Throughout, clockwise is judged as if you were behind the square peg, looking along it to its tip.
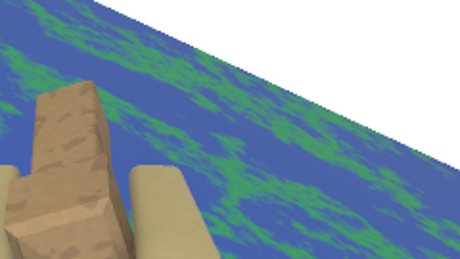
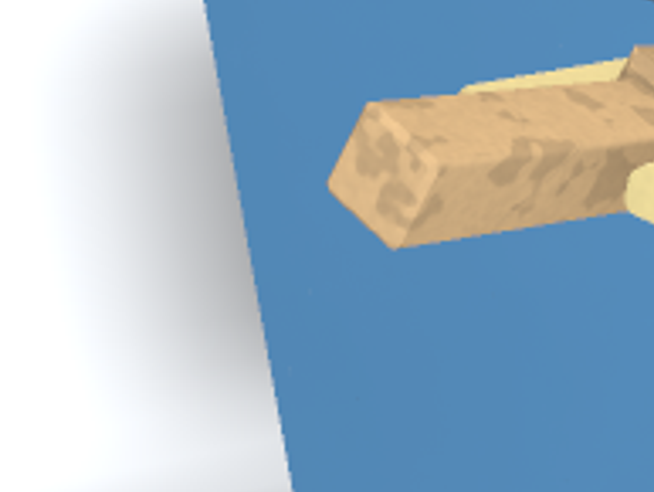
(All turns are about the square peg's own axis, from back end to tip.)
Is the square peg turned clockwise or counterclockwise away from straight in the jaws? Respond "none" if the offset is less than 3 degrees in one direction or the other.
counterclockwise
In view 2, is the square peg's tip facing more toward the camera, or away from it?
toward
